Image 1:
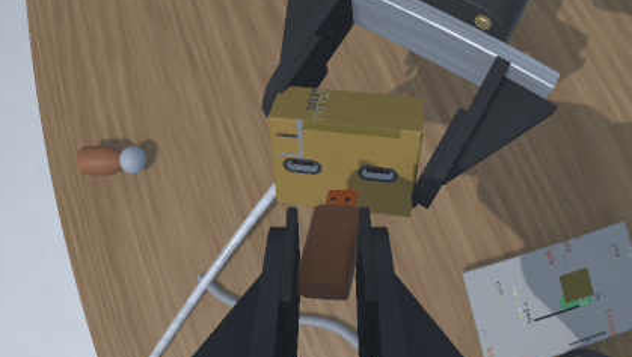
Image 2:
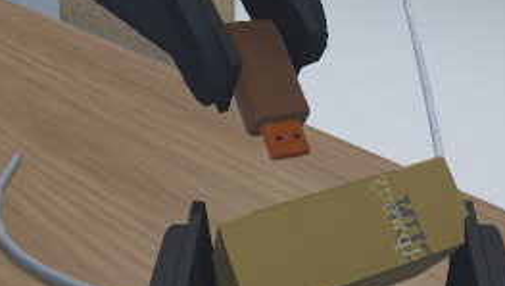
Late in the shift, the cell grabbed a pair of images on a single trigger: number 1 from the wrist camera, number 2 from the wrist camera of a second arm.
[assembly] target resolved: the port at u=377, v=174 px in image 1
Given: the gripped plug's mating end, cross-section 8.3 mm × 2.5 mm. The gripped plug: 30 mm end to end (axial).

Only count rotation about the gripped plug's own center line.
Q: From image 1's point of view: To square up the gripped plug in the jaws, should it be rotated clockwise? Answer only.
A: yes
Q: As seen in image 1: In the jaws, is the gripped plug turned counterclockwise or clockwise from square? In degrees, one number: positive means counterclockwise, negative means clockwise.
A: 12
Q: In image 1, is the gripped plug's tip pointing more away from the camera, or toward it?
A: away
